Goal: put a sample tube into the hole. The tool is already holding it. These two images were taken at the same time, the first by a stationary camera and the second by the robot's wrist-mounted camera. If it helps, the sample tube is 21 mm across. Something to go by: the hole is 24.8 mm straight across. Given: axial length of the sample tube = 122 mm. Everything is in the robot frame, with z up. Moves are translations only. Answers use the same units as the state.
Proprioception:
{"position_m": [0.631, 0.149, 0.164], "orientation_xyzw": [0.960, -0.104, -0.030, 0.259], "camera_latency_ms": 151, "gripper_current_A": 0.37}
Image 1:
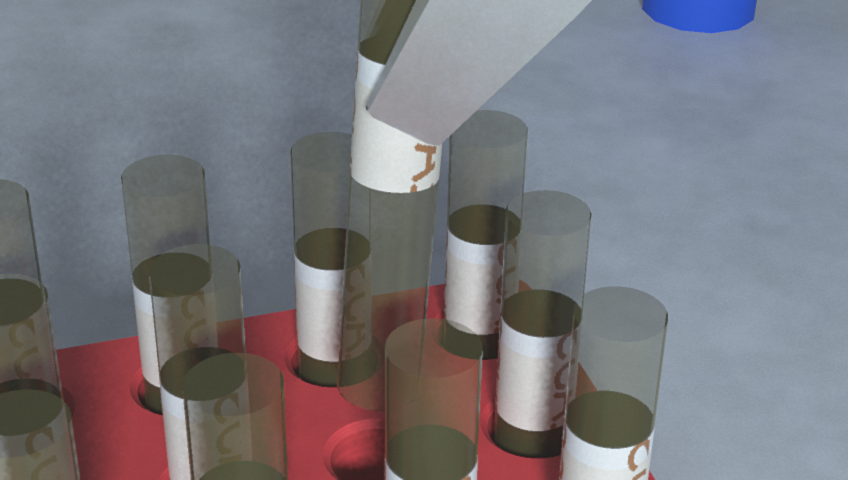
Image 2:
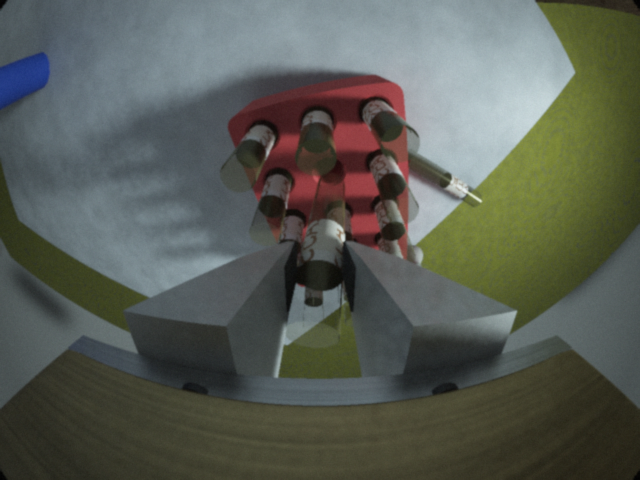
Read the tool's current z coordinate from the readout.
0.164

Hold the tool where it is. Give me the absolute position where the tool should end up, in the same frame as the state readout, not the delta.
[0.631, 0.149, 0.164]

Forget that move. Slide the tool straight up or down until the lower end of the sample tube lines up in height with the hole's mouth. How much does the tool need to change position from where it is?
[0.000, 0.000, -0.022]

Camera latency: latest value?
151 ms
